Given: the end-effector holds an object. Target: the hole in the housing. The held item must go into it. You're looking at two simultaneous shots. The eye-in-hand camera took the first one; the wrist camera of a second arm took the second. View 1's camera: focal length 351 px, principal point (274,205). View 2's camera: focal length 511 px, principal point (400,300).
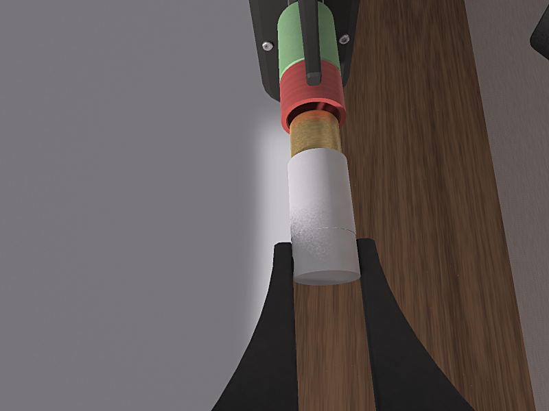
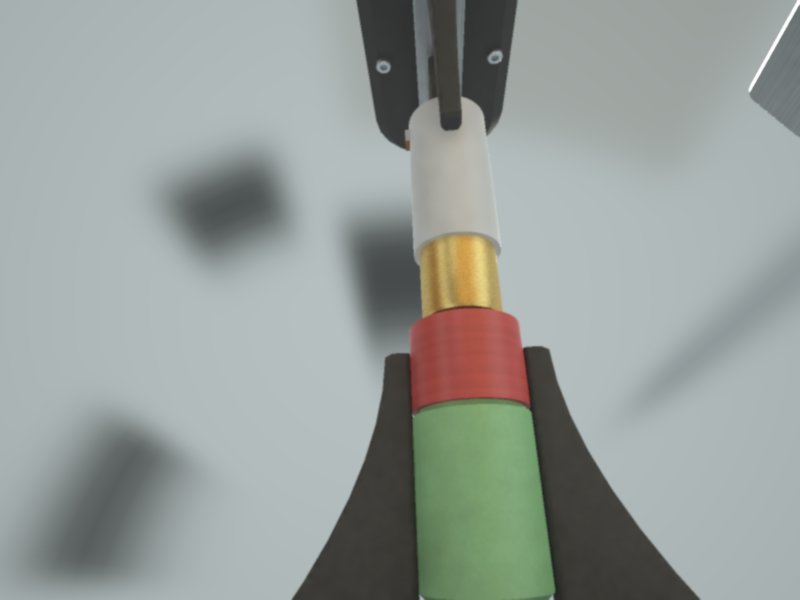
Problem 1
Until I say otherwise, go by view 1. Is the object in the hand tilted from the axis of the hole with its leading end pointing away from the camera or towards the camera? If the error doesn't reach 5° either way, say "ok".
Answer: ok
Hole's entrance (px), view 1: (313,120)
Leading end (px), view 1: (313,125)
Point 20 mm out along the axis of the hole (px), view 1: (317,166)
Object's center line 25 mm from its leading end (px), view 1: (318,184)
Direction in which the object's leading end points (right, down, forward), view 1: [-0.02, -0.91, 0.42]
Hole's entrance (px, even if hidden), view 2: (463,330)
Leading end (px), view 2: (462,320)
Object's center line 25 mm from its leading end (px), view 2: (454,225)
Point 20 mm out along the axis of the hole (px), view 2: (457,251)
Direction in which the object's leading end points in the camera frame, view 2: [0.03, 0.91, -0.41]
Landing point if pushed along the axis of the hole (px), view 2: (463,330)
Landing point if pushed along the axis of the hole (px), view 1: (313,120)
